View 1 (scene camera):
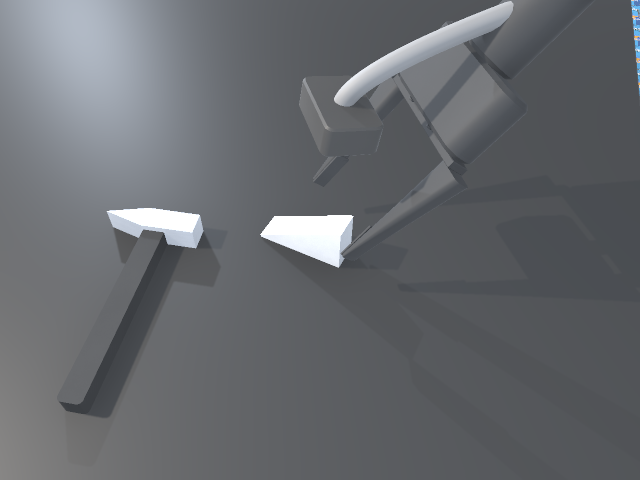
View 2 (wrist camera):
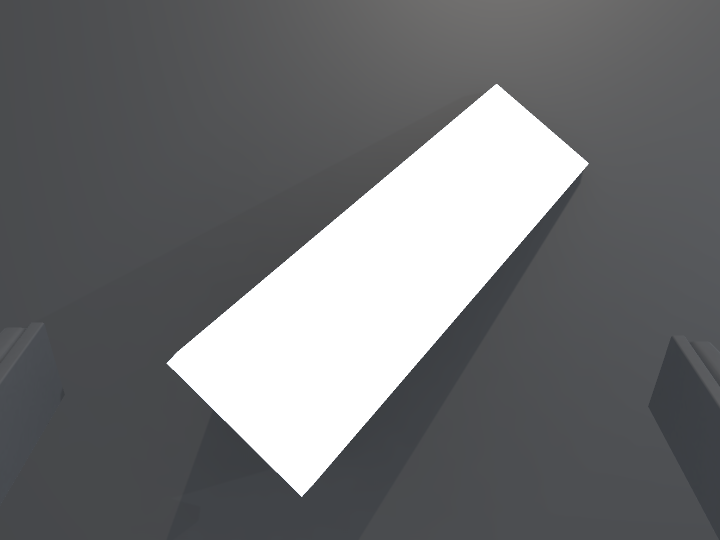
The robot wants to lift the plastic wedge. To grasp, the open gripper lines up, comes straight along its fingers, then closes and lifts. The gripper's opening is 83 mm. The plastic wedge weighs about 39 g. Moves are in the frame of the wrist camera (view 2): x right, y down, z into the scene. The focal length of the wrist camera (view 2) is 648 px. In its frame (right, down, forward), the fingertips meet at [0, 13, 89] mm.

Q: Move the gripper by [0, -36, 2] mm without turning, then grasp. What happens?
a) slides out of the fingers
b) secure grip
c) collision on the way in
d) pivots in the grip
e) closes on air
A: e
